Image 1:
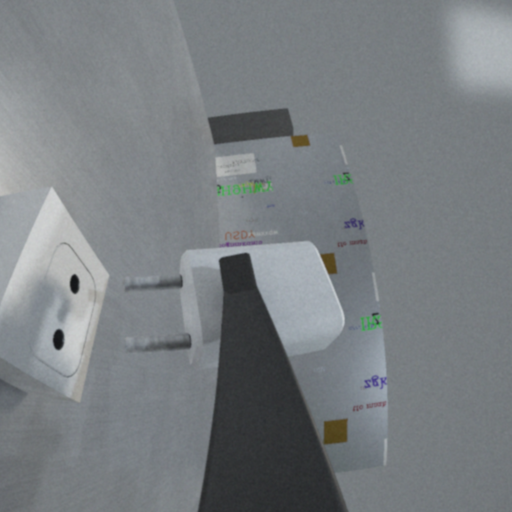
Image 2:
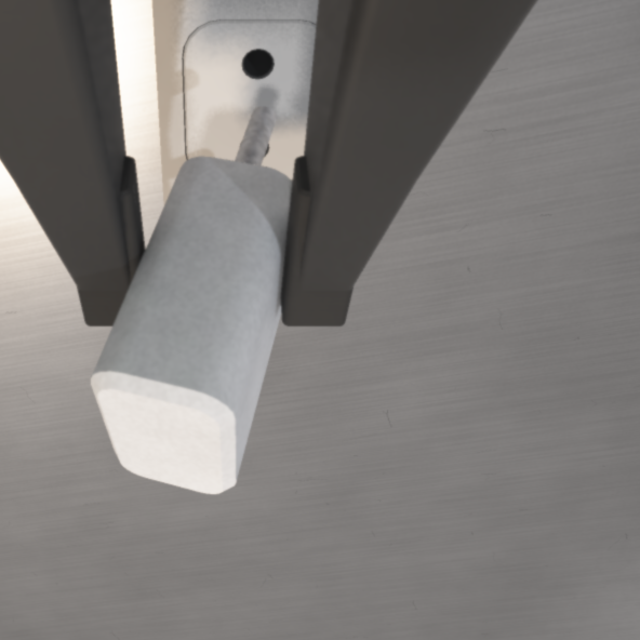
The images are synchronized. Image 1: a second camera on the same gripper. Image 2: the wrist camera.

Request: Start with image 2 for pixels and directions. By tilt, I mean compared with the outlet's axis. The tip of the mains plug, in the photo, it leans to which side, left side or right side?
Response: right
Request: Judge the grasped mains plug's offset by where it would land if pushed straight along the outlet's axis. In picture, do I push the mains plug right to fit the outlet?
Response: No
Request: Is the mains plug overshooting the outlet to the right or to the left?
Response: right
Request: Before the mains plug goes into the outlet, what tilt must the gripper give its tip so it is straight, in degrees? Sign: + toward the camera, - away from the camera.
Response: -10°
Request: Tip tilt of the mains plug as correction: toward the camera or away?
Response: As correction, the tip should be tilted 10° away from the camera.
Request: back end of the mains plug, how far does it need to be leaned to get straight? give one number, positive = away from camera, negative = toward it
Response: -10°
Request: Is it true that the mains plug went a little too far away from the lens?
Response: No
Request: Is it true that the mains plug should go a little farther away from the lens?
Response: Yes
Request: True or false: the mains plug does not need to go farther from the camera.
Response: False
